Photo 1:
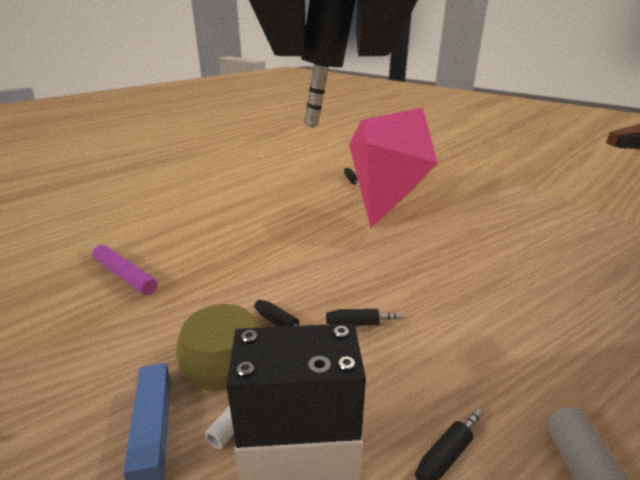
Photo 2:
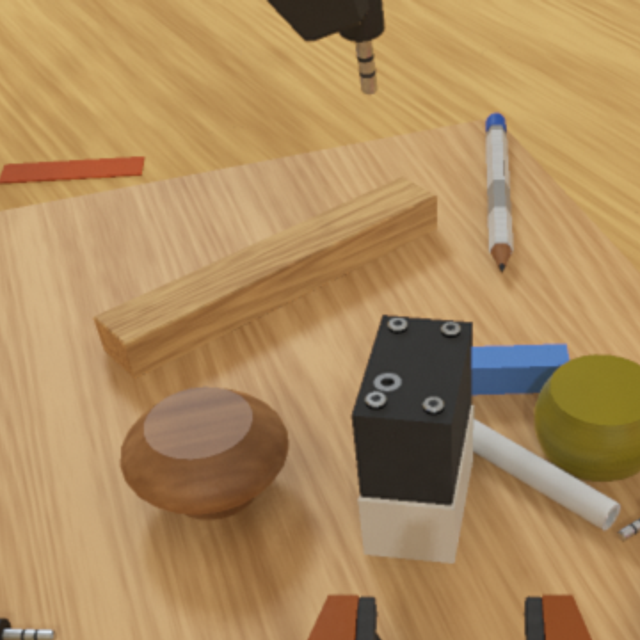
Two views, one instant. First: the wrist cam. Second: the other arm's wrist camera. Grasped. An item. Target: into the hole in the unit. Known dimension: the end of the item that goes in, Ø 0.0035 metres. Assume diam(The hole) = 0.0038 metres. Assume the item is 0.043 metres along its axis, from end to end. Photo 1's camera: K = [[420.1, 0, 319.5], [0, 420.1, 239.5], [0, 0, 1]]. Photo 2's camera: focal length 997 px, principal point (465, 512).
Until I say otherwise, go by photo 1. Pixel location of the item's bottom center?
(310, 125)

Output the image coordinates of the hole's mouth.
(319, 364)

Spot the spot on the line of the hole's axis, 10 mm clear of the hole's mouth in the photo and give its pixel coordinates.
(319, 340)

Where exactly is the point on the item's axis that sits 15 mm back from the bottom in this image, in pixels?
(322, 57)

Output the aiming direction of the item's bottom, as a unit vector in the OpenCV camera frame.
[-0.18, 0.86, 0.48]

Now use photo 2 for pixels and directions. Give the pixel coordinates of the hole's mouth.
(387, 382)

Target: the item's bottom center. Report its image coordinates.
(369, 91)

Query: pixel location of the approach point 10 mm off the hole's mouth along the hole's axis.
(385, 352)

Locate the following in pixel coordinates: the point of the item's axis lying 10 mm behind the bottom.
(364, 47)

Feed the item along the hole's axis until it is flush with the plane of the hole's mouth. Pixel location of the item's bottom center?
(389, 377)

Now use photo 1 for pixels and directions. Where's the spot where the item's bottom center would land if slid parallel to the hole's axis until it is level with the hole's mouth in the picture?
(313, 364)

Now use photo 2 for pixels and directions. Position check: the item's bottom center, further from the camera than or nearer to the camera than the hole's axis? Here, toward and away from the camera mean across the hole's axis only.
Further

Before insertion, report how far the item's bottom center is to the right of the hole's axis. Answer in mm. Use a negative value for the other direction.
1

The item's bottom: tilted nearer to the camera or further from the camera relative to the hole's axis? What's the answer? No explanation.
Further

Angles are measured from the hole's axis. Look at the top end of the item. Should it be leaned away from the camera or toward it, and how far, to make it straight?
Away from the camera, 10.0 degrees

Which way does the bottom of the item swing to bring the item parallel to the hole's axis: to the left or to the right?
Left
